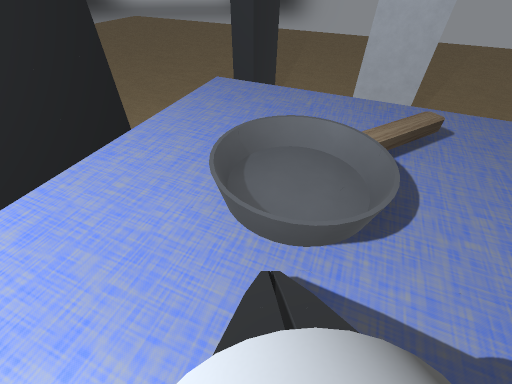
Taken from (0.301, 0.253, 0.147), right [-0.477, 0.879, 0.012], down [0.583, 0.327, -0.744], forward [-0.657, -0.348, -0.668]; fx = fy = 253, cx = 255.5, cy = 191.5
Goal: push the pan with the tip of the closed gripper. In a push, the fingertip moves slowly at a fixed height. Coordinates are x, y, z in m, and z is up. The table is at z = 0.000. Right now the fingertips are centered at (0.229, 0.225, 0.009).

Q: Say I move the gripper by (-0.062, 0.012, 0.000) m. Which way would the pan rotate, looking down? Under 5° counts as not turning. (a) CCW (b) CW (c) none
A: a

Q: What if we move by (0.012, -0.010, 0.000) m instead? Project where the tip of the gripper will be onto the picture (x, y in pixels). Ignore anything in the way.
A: (245, 287)
